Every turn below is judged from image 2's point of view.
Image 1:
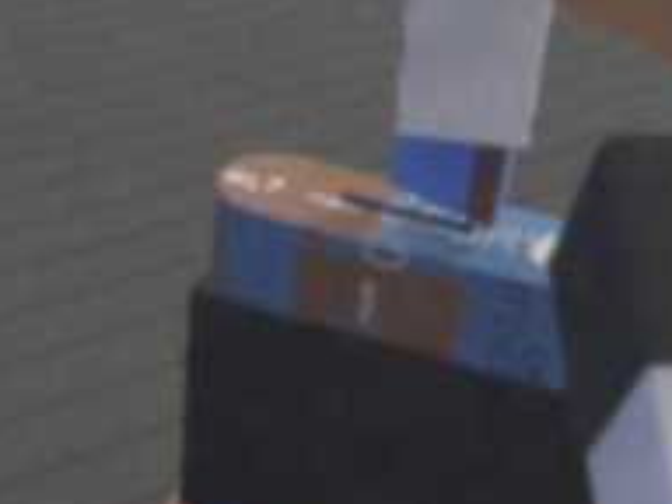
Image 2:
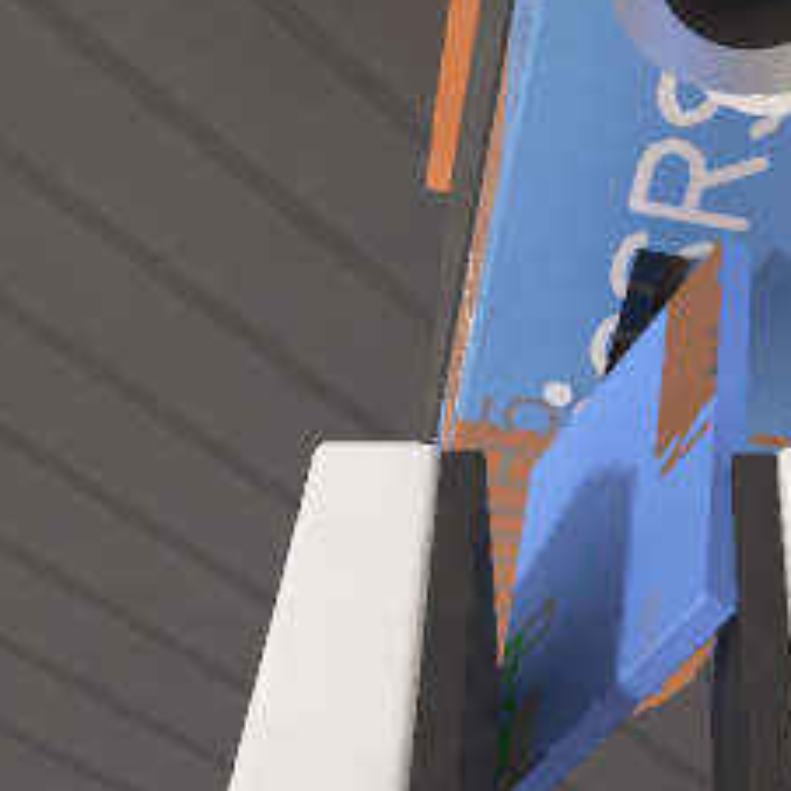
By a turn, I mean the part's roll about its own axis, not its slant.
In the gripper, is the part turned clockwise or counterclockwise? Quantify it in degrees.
Clockwise, 31.8 degrees
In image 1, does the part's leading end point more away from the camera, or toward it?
Away
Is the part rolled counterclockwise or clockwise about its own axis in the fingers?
Clockwise
